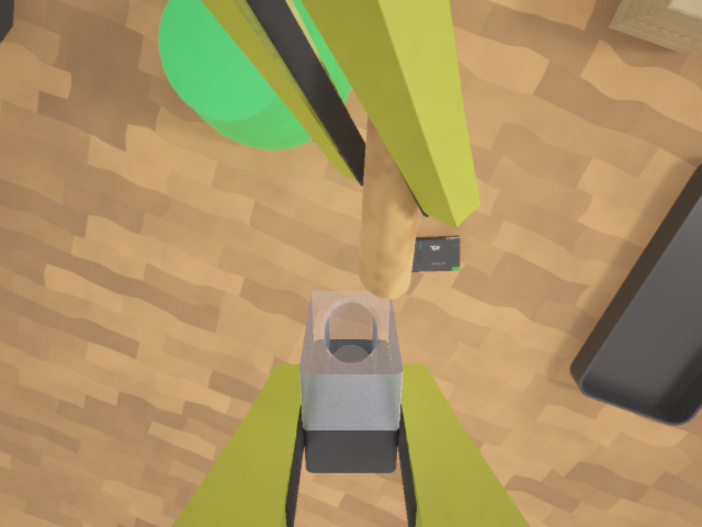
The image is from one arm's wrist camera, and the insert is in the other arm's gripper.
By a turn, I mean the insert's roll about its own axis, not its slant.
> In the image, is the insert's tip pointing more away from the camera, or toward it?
away
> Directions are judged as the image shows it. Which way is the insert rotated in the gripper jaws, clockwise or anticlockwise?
clockwise
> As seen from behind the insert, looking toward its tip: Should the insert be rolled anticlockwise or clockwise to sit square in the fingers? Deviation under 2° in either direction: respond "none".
anticlockwise
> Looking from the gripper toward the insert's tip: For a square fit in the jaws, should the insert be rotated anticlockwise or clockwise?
anticlockwise
